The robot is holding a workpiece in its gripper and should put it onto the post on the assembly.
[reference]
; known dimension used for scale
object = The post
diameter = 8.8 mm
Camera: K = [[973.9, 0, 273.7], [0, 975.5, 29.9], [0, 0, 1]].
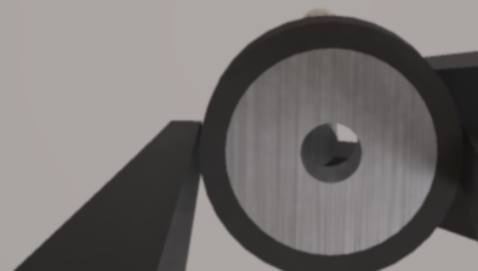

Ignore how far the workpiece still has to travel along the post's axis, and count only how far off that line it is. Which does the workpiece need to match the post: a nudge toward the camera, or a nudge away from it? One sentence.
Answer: It needs a nudge away from the camera.
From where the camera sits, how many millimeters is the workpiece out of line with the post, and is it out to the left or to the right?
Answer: 2.6 mm, to the right
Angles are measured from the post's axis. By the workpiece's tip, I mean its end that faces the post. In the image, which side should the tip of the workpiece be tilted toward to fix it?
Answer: Right
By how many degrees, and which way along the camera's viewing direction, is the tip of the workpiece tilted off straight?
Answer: 2.0° away from the camera
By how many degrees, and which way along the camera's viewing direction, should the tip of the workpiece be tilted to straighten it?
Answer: 2.0° toward the camera
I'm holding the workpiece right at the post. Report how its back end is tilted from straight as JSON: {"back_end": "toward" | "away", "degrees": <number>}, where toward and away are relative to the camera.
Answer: {"back_end": "toward", "degrees": 2.0}
